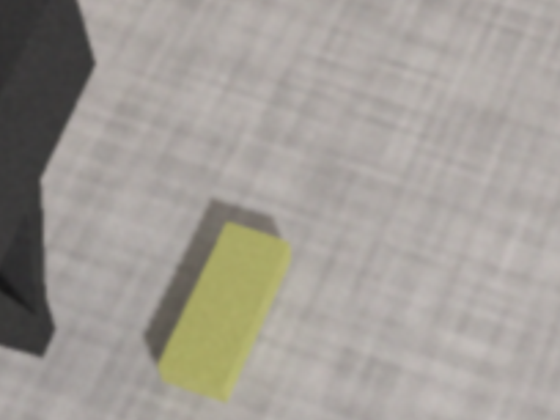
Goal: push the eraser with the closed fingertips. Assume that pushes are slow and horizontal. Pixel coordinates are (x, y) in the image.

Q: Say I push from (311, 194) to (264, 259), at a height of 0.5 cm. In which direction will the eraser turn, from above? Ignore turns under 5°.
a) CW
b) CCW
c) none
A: c
